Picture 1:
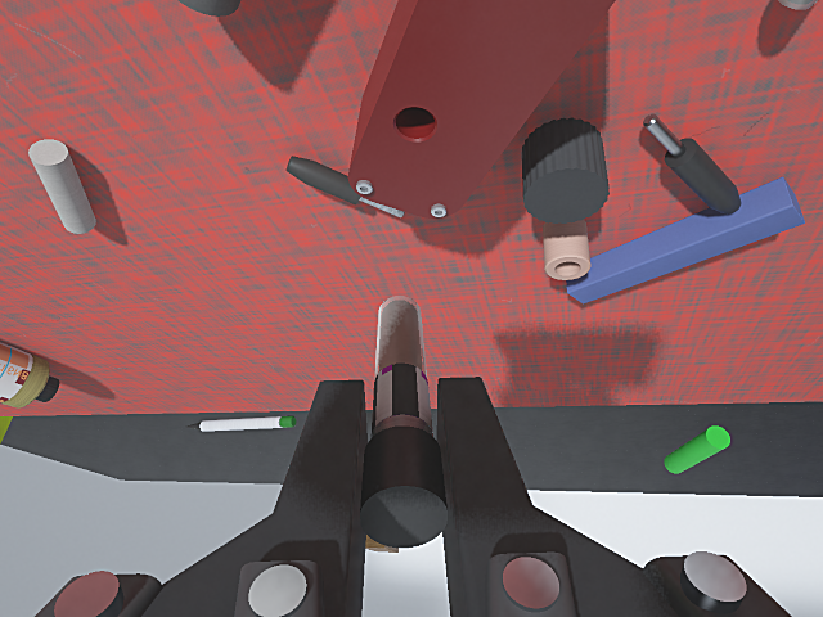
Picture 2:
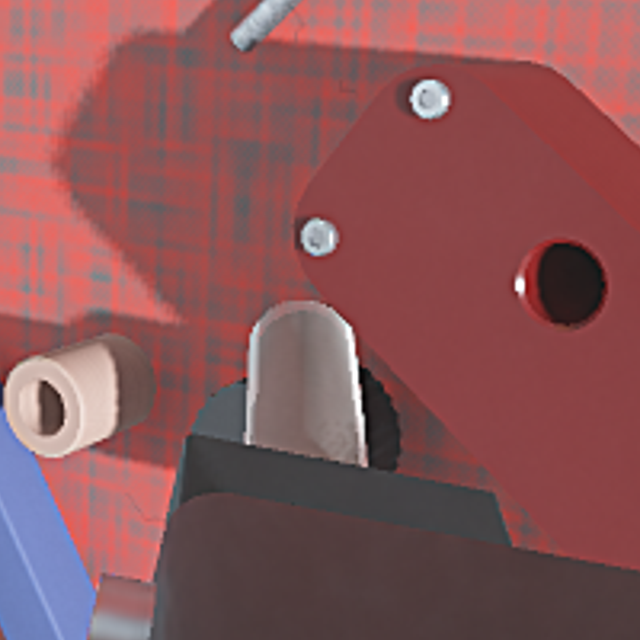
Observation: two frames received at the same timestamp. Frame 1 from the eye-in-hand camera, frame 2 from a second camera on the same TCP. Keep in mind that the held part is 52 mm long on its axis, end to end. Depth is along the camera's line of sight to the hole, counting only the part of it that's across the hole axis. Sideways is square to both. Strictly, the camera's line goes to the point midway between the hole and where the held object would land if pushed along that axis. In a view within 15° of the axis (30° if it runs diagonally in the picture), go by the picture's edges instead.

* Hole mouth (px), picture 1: (415, 125)
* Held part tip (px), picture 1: (399, 312)
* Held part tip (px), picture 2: (301, 342)
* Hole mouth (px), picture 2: (561, 285)
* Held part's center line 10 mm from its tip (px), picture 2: (303, 404)
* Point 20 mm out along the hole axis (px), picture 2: (496, 317)
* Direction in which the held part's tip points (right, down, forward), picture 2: [-0.03, -0.46, 0.89]
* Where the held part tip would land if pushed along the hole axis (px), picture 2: (503, 261)
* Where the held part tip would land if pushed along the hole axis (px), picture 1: (416, 147)

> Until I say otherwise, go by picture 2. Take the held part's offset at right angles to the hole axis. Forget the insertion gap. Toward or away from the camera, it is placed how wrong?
Too far away from the camera

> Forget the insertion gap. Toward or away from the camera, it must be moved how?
Toward the camera

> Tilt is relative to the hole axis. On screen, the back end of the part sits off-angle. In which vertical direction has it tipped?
Down

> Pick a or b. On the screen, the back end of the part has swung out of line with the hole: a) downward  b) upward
a

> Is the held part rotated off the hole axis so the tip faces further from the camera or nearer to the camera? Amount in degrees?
20 degrees further

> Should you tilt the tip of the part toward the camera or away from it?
toward

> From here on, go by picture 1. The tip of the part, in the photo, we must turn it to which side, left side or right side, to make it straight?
right

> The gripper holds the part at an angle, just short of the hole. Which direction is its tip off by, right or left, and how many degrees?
Left, 3 degrees
